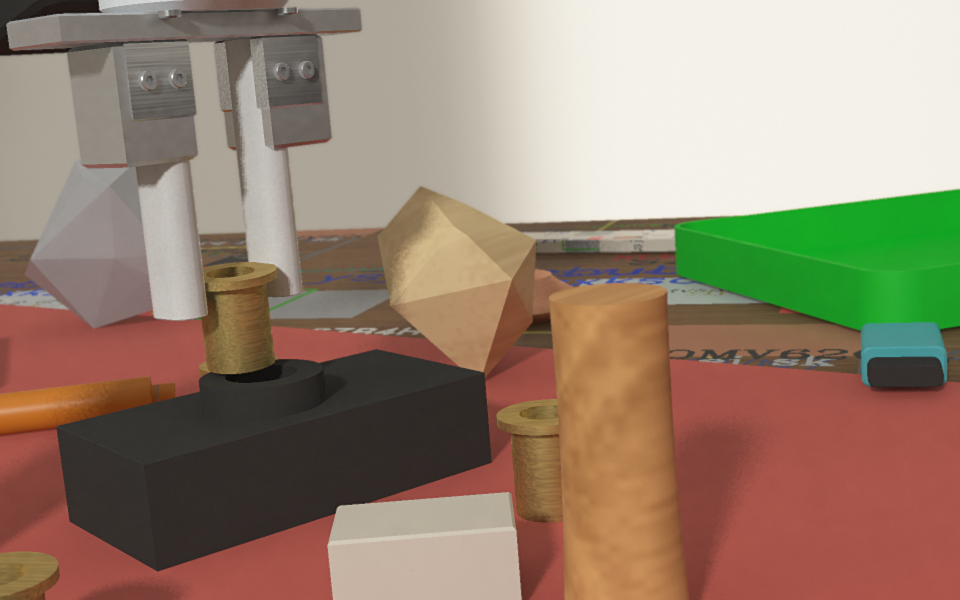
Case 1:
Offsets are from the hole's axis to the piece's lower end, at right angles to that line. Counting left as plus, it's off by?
4.5 mm
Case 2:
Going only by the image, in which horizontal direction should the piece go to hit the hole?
Rightward
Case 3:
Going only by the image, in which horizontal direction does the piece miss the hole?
Leftward
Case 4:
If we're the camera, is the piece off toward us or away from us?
away from us
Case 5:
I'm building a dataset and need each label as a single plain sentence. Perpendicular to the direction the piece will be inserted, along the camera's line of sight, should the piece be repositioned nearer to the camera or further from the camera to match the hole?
It should be repositioned nearer to the camera.
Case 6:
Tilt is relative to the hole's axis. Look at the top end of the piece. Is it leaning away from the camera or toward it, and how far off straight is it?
Toward the camera, 3 degrees
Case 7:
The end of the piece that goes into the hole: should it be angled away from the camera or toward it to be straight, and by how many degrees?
Toward the camera, 3°
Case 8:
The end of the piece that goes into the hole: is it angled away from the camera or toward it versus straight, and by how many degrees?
Away from the camera, 3°
